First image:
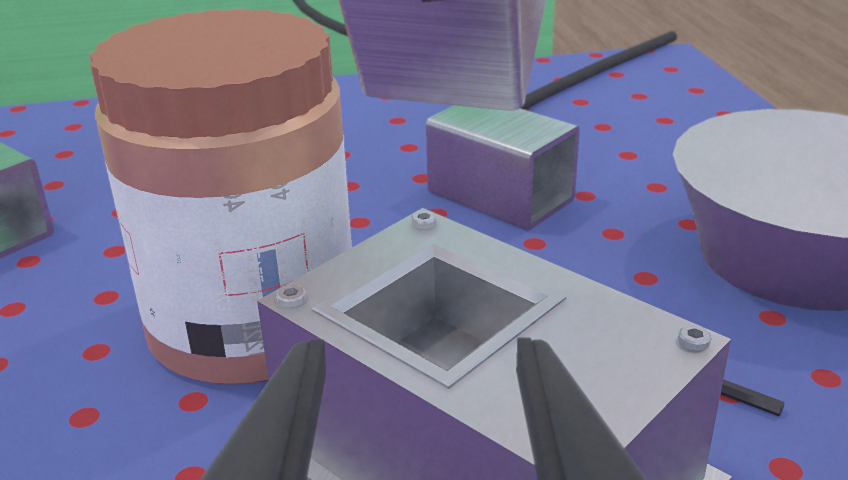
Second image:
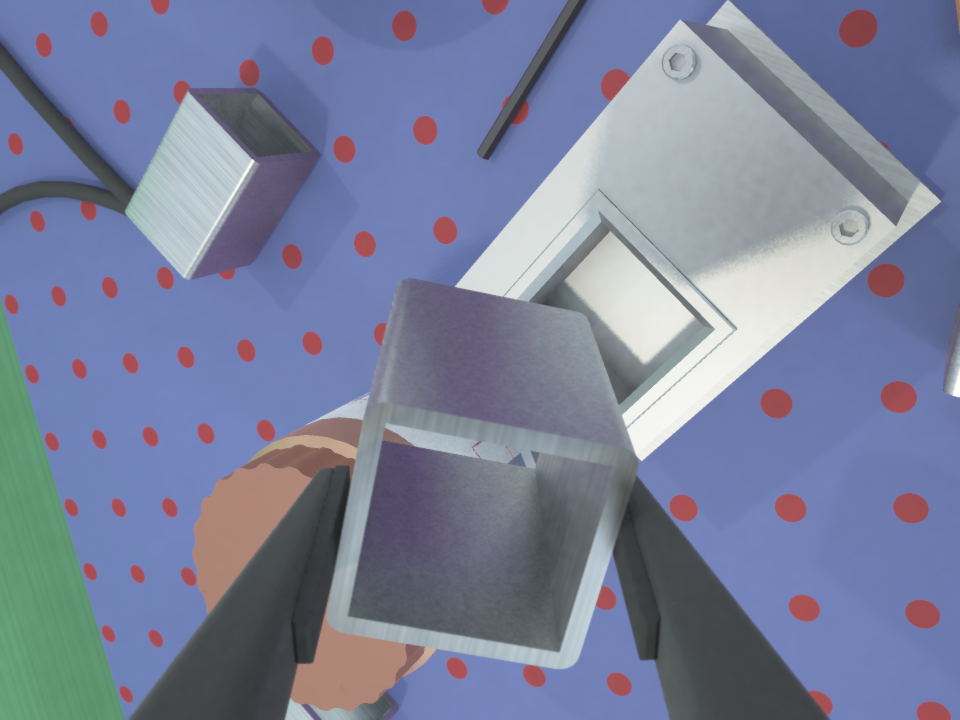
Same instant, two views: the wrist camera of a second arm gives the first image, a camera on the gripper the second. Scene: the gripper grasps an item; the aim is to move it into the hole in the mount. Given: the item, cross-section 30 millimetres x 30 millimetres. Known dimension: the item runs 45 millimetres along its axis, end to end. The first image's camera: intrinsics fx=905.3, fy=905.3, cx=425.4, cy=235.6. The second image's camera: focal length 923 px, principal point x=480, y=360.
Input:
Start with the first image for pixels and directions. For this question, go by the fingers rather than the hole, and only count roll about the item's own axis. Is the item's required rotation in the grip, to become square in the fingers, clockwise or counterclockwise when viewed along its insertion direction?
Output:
Counterclockwise
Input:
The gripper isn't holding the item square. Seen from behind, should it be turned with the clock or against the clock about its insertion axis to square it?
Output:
It should be turned against the clock.
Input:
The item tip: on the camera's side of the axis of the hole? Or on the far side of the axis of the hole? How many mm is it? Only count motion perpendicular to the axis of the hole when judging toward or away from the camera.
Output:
0 mm
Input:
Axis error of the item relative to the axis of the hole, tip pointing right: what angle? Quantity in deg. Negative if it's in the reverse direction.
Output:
+5
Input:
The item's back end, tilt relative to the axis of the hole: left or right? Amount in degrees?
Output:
5° left
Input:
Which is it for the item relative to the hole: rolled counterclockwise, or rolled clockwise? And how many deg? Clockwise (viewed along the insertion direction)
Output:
28° counterclockwise
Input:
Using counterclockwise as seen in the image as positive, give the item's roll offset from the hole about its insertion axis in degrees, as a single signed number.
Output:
28
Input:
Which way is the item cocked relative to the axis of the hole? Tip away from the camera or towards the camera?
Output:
away
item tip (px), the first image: x=456, y=41
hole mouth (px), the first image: x=439, y=300
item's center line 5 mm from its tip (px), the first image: x=453, y=22
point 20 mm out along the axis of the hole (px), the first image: x=438, y=223
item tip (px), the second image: x=475, y=384
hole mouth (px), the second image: x=601, y=323
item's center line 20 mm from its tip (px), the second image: x=476, y=442
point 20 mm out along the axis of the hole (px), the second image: x=566, y=346
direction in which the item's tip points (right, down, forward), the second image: [-0.01, -0.37, 0.93]
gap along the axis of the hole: 60 mm
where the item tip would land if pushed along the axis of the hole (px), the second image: x=603, y=305
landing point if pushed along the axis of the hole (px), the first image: x=457, y=302
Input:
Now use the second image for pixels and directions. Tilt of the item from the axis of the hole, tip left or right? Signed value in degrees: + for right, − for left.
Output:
-27
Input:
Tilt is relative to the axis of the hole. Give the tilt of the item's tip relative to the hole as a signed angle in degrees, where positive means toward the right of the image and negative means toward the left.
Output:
-27°
